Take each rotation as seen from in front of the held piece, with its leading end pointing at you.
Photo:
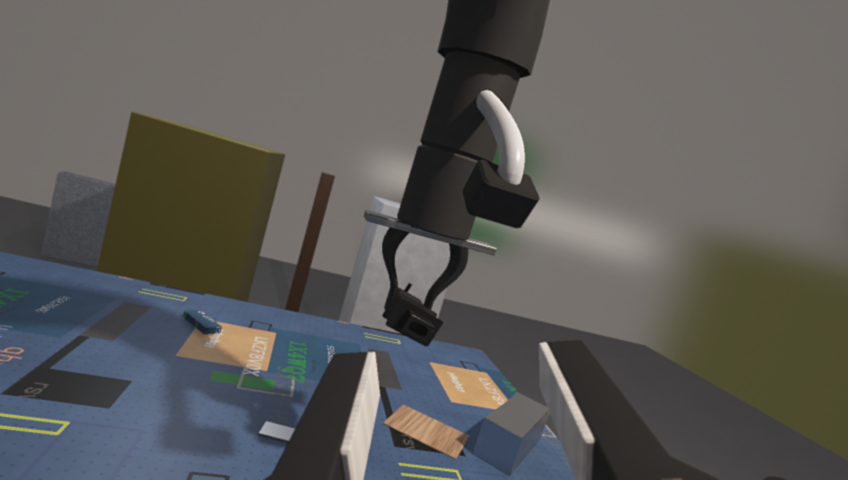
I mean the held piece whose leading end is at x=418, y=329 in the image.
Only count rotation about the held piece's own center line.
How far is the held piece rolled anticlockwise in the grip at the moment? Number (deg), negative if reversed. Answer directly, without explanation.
-16.2
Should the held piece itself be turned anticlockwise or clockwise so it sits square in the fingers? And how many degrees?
Anticlockwise, 16.2°
